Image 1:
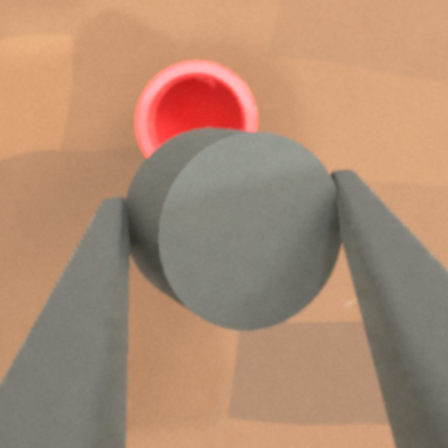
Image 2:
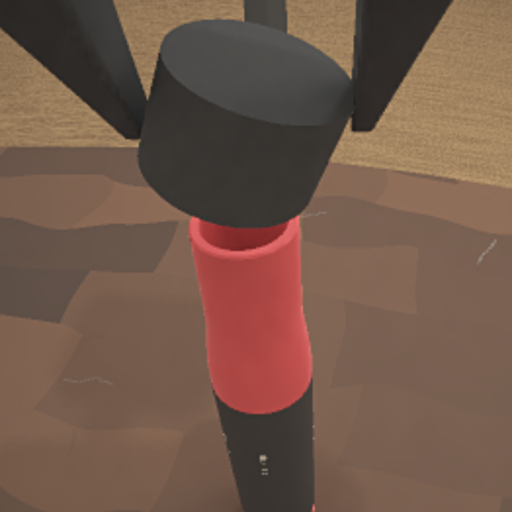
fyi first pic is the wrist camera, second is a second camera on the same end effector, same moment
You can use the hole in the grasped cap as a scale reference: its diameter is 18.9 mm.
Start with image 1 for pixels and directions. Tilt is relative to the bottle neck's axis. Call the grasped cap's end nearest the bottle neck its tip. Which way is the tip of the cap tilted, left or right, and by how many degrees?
Left, 21 degrees
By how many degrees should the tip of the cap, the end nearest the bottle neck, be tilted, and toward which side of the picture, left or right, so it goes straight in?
21° to the right
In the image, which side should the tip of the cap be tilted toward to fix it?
Right
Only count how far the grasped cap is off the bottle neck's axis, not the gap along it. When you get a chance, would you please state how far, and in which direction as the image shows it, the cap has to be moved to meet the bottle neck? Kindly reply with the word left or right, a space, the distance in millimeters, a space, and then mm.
left 2 mm
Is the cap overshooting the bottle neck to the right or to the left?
right
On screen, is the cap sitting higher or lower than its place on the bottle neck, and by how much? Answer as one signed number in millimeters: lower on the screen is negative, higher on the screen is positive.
-12 mm
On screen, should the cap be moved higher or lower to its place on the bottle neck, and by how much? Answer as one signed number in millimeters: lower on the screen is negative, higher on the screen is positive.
+12 mm
